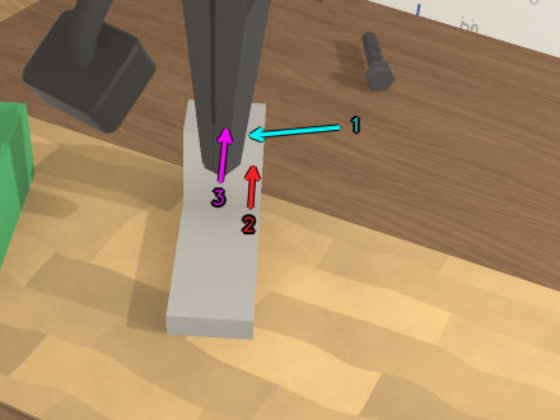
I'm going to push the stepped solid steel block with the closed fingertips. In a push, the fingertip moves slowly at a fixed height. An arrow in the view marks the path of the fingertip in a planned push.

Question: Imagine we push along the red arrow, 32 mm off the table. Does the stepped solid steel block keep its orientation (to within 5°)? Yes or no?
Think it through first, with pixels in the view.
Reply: The push goes from [250, 206] to [253, 168].
In the view, it goes mostly up.
The center of mass is at [221, 201]. Projected to the push's height, it's at [221, 188].
The push's line passes right of the center of mass.
Pushing up, right of the center of mass, turns it counterclockwise.
Answer: No
